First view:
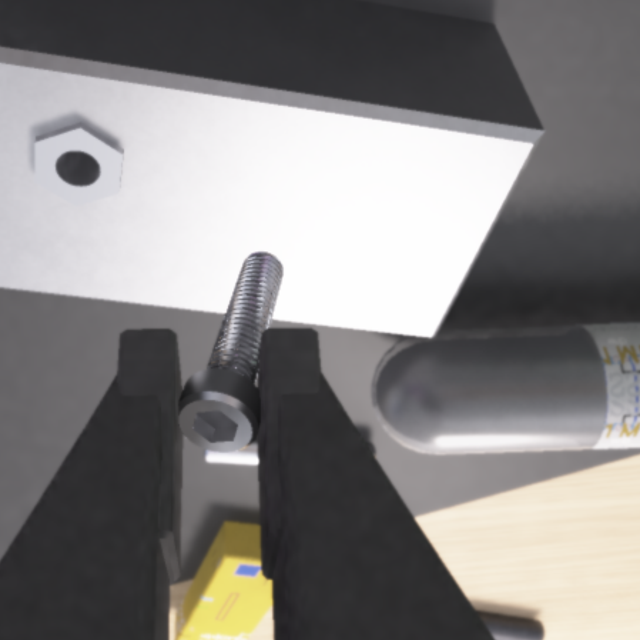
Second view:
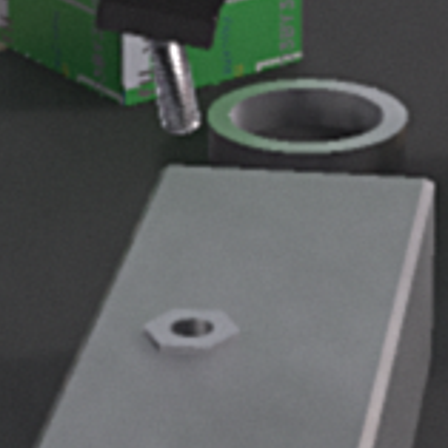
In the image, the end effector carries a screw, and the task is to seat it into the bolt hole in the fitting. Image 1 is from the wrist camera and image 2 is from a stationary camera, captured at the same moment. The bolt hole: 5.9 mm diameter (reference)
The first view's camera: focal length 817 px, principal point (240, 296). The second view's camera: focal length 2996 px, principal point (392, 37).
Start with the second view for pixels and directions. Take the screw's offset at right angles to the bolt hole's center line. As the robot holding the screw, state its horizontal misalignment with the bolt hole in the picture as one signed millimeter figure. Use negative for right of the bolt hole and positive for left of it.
+1.1 mm

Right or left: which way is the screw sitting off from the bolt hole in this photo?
left

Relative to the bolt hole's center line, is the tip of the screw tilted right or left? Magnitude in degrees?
right, 8 degrees

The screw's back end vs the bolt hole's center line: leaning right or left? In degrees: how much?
left, 8 degrees

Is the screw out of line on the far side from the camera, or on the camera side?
On the far side from the camera, 23.4 mm.

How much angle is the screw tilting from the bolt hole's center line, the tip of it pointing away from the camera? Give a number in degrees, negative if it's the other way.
13

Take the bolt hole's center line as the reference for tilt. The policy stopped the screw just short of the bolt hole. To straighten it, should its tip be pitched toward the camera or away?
Its tip should be pitched toward the camera.
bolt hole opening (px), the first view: (78, 168)
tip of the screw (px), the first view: (263, 267)
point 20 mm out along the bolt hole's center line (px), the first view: (56, 277)
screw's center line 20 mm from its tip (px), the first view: (226, 391)
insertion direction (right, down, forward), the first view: [-0.01, -0.72, 0.69]
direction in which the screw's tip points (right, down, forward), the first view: [0.20, -0.60, 0.77]
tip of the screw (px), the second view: (181, 123)
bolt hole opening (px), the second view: (191, 327)
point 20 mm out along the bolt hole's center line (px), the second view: (190, 187)
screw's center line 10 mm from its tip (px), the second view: (170, 63)
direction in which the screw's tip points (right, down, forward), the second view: [0.11, 0.84, 0.54]
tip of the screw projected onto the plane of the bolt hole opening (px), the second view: (182, 255)
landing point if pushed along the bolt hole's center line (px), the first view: (258, 162)

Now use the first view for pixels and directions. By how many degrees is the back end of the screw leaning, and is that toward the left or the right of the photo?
13°, toward the left.

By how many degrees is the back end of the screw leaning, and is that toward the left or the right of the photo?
13°, toward the left.
